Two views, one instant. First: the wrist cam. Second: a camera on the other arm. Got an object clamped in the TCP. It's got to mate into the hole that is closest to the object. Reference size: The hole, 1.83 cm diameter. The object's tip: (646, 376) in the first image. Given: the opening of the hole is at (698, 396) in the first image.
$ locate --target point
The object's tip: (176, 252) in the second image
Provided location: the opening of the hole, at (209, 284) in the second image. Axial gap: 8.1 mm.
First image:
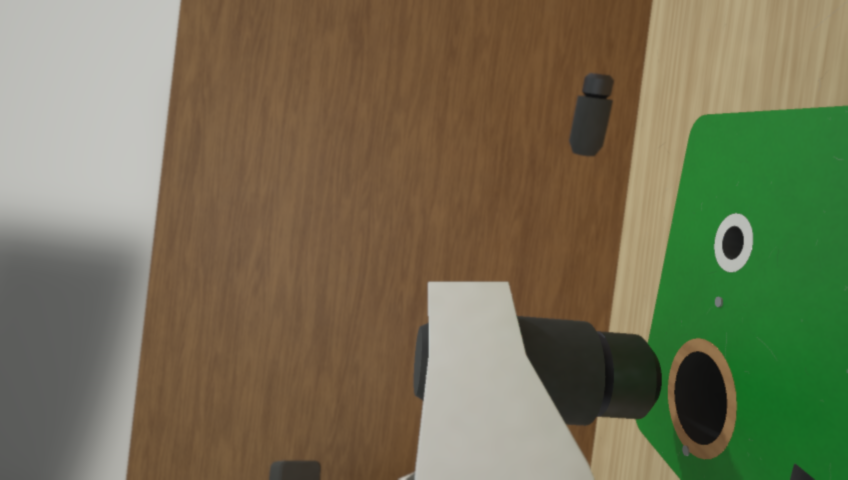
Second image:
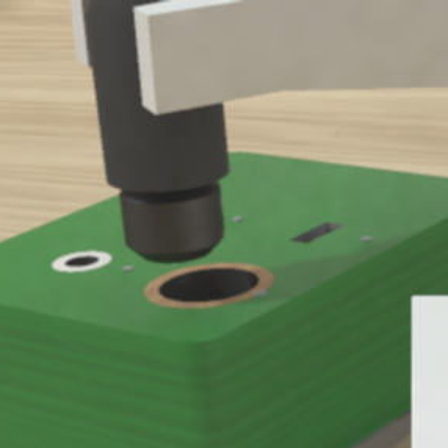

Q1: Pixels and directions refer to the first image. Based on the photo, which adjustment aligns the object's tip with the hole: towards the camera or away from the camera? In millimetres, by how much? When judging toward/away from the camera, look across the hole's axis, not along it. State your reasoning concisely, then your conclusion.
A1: The first image: tip at (646, 376), hole at (698, 396)
The second image: tip at (176, 252), hole at (209, 284)
Let g be the gap along the axis, d the offset away from the first image's camera, and s the offset downward in the first image
s ≈ -3.1 mm
In the first image it looks 9.8 mm out along the axis: 0.85 g + 0.53 d + 0.01 s = 9.8
In the second image it looks 6.3 mm out along the axis: 0.95 g - 0.31 d - 0.11 s = 6.3
Solving: g = 8.1 mm, d = 5.6 mm
Answer: Towards, 5.6 mm

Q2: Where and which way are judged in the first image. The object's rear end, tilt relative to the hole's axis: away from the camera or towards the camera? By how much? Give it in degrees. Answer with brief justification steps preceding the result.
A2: If it were straight, the object would be seen about 63° from end-on
It's seen about 62° from end-on
Its rear end leans 63 - 62 = 1° towards the camera, so its tip points away from the camera
Answer: Towards, 1°

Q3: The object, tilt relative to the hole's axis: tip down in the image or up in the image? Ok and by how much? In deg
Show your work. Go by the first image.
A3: Tip at (646, 376)
30 mm back along its center line: (509, 366)
If it were straight, that would be at (508, 364)
The difference has a component of 2.7 px down in the image
At about 4.95 px/mm, that's 2.7 / 4.95 = 0.5 mm
Its rear end leans asin(0.5 / 30) = 1° that way, so its tip points up in the image
Answer: Up, 1°
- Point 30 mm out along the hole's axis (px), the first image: (554, 384)
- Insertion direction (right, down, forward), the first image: [0.99, 0.11, 0.08]
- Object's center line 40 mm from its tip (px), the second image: (151, 21)
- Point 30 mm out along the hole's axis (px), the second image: (188, 121)
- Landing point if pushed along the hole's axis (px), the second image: (182, 295)
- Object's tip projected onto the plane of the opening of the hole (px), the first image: (682, 379)
